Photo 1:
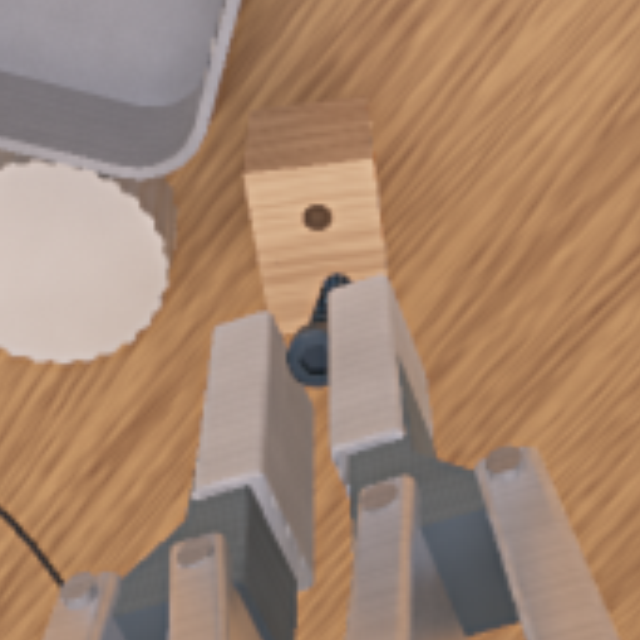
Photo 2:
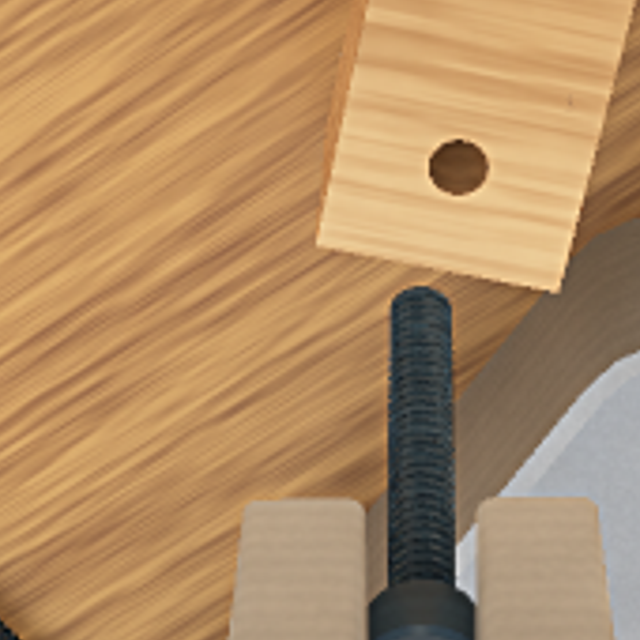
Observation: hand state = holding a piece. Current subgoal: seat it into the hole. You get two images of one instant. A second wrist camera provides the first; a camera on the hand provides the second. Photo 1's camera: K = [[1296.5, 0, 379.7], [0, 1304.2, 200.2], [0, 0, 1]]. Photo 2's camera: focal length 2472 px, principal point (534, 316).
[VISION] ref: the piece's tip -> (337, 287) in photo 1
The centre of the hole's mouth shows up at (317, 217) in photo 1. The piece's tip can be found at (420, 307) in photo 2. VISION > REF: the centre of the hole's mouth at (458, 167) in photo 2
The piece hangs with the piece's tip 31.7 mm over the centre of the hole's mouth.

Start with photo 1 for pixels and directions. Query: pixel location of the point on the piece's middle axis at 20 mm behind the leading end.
(328, 318)

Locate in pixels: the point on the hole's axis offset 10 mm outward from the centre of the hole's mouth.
(317, 241)

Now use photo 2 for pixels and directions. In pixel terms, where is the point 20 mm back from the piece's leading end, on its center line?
(421, 462)

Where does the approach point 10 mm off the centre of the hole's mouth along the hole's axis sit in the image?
(460, 206)

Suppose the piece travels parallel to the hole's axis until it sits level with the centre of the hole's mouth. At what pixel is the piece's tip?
(419, 174)

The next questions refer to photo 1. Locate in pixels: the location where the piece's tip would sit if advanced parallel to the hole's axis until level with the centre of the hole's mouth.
(334, 208)

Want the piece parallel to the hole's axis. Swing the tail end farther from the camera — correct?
yes

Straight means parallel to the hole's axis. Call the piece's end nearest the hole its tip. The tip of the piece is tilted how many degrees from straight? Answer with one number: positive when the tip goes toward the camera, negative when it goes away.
-16.1°

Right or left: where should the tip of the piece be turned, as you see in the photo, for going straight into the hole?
left

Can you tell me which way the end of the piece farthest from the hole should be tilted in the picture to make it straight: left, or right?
Right

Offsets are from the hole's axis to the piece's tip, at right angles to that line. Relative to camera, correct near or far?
Far

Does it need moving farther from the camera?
Yes.

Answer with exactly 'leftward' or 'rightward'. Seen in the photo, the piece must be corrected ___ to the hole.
leftward

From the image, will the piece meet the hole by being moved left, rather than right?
Yes

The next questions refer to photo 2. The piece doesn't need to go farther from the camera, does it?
No, it doesn't.

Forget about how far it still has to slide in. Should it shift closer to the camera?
Yes

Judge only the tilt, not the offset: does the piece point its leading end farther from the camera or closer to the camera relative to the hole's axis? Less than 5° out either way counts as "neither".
closer
